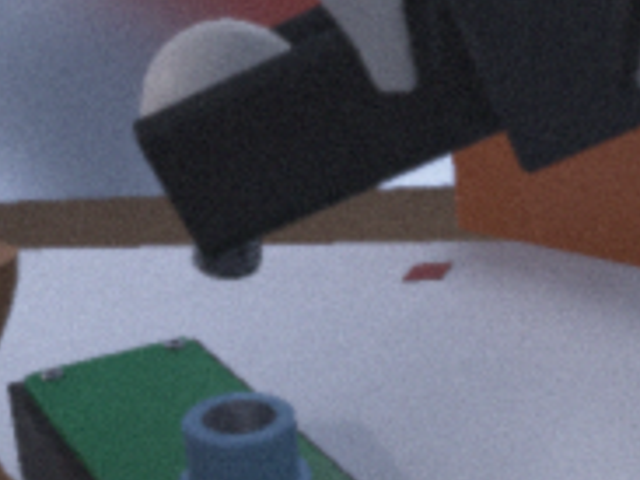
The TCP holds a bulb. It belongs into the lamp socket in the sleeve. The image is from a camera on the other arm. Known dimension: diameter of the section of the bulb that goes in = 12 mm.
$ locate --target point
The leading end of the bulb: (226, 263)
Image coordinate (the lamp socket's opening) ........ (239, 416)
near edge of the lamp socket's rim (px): (241, 434)
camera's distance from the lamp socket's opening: 22.1 cm
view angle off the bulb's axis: 59°
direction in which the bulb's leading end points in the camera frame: [-0.16, 0.79, 0.59]
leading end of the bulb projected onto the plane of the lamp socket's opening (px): (240, 416)
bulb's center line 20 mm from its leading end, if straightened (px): (215, 146)

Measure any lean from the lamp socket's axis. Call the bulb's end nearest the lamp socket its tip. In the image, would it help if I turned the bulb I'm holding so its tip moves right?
Yes

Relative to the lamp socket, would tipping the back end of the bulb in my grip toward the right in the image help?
No

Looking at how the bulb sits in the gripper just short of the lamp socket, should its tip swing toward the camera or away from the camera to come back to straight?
Its tip should swing 11° toward the camera.

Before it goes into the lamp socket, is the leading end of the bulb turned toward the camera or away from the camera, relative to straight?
away
